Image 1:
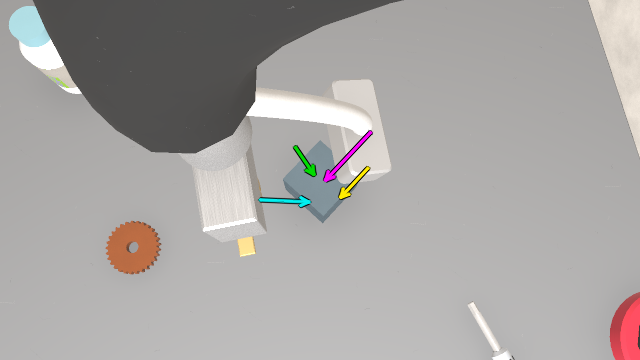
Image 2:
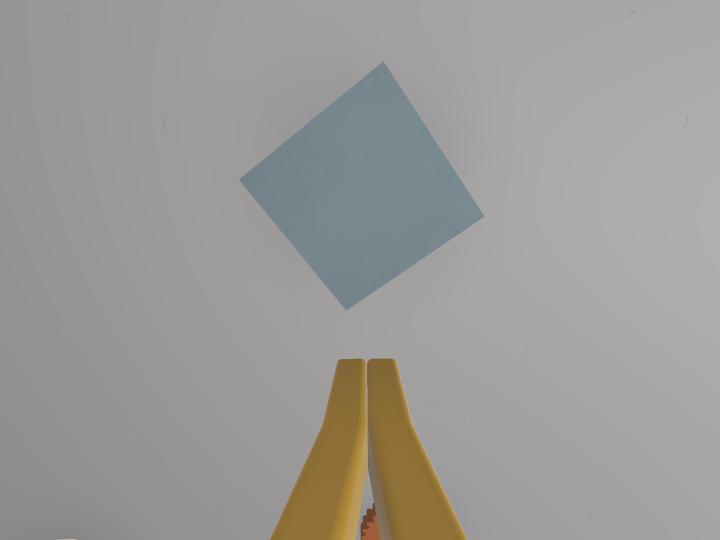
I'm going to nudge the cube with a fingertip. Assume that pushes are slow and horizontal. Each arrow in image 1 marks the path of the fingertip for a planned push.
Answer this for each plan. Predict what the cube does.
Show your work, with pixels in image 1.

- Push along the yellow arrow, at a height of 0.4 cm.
Center of mass: (321, 183)
Path: (367, 168) to (340, 197)
Looking along the push, its line passes 2.0 cm left of the center of mass.
Pushing on the left turns it clockwise.
Answer: It slides, and turns clockwise by about 40° (seen from above).
